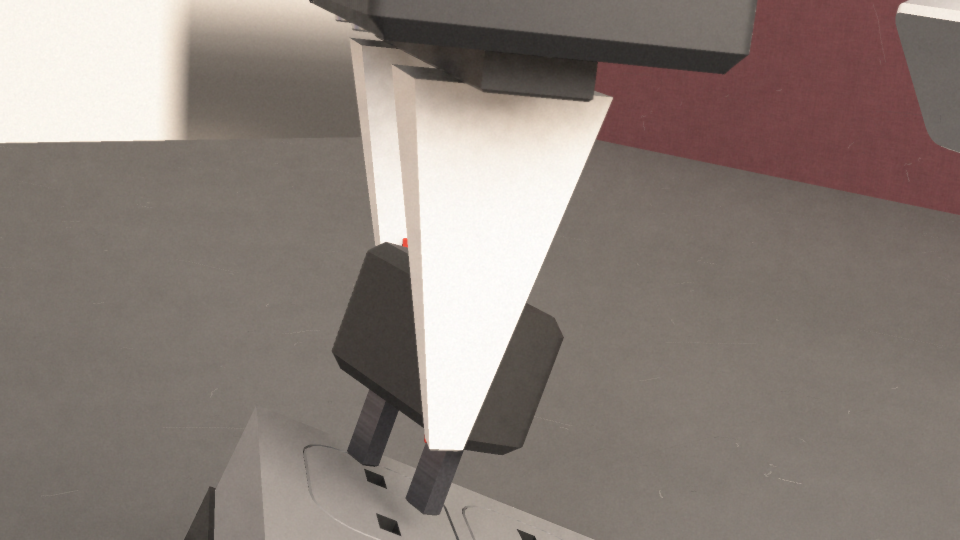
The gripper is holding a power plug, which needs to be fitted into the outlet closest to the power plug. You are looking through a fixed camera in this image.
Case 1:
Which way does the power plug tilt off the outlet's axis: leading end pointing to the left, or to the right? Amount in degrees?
Right, 6°
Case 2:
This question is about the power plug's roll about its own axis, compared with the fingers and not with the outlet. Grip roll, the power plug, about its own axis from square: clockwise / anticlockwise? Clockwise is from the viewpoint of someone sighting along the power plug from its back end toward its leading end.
Anticlockwise
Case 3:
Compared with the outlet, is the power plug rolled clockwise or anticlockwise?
Anticlockwise
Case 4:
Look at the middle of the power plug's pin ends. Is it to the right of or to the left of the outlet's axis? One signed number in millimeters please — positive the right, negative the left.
0
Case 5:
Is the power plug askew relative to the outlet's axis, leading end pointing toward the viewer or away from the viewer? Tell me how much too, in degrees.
Toward, 1°
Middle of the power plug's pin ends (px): [390, 483]
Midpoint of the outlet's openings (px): [381, 500]
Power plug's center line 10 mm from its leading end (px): [408, 436]
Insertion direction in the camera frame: [-0.44, 0.89, 0.13]
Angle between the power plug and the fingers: 15°
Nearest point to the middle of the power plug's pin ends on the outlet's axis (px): [390, 483]
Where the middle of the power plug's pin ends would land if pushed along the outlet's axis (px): [382, 500]
